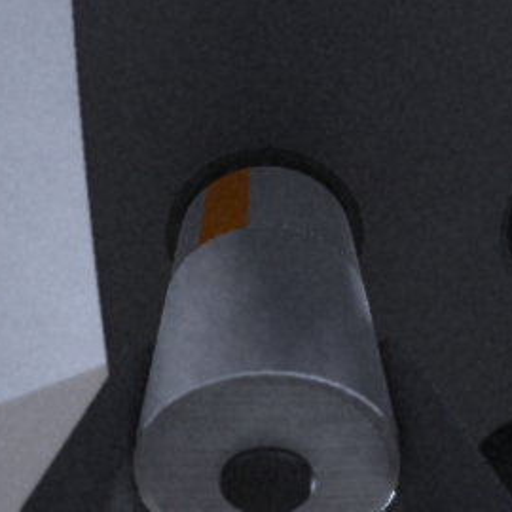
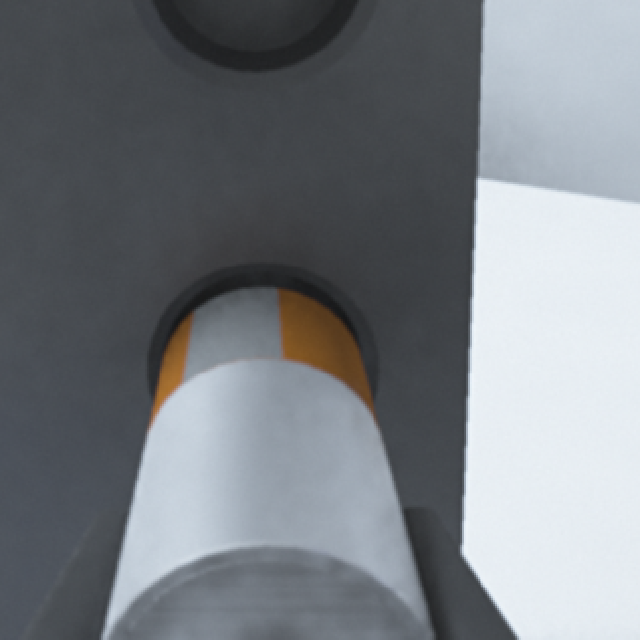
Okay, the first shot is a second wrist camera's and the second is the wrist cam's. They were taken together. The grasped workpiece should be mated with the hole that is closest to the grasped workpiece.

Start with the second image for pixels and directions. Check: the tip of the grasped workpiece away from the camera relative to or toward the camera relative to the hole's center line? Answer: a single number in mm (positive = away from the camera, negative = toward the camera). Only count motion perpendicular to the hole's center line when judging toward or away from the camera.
0.3

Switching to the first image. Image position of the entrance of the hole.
[264, 240]

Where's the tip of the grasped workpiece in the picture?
[265, 244]

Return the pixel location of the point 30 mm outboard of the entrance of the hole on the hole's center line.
[265, 352]

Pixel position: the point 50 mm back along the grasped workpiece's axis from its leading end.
[267, 477]

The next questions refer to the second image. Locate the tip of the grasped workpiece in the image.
[262, 381]

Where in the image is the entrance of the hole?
[262, 372]

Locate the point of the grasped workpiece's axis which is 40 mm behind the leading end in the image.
[266, 601]

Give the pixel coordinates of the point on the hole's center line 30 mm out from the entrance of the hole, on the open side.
[265, 513]

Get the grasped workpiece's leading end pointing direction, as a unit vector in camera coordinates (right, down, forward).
[0.03, -0.23, 0.97]

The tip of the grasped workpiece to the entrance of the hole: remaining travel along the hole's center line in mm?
1.9 mm

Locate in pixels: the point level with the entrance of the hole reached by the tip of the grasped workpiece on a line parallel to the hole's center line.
[262, 374]

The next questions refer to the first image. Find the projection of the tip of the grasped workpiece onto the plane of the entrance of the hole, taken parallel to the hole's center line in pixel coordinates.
[265, 239]
